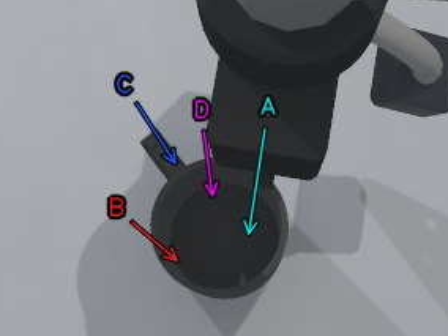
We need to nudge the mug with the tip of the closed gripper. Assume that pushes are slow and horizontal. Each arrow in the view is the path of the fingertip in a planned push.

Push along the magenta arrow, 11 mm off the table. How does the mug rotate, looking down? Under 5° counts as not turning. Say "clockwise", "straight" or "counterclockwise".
straight
